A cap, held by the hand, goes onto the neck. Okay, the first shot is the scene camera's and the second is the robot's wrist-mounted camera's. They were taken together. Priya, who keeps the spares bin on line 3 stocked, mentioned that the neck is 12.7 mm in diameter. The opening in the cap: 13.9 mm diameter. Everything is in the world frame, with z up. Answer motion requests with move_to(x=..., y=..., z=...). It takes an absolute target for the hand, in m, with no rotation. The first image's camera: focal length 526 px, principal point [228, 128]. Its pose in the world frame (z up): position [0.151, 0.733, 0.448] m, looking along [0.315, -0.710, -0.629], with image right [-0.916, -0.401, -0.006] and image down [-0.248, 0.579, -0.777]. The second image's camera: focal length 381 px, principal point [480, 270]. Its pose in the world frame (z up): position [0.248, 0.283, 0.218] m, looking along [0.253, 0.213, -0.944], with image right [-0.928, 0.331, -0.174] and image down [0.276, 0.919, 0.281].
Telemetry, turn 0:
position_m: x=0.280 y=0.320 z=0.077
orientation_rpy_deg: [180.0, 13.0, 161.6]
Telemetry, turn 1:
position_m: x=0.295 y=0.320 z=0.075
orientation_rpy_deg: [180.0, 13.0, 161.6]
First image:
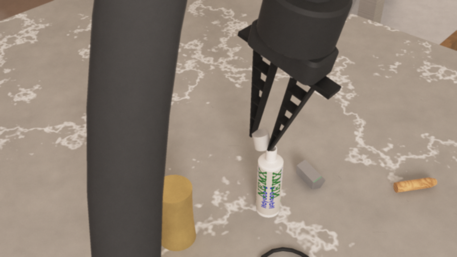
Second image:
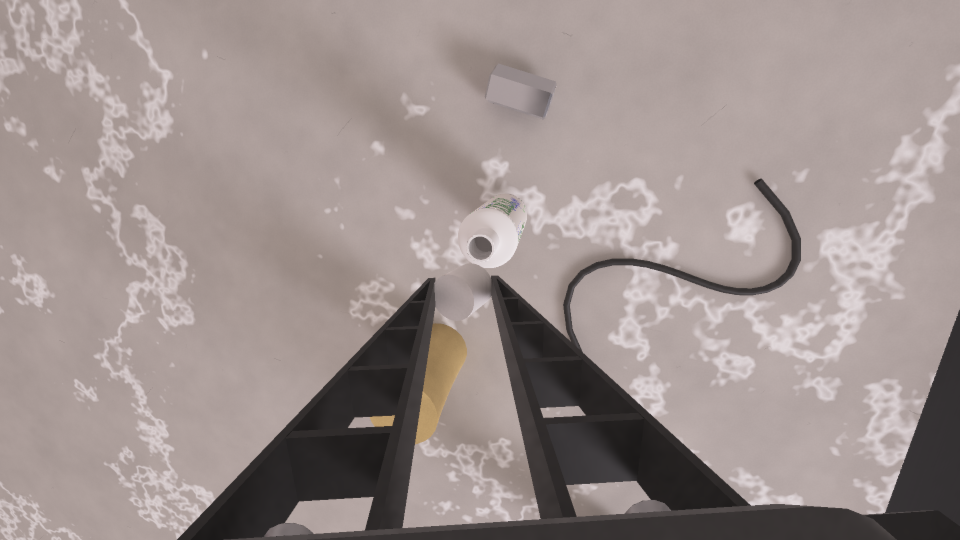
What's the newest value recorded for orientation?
[180.0, 13.0, 161.6]

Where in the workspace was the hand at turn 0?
x=0.280 y=0.320 z=0.077

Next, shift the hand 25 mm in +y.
move_to(x=0.295, y=0.345, z=0.075)
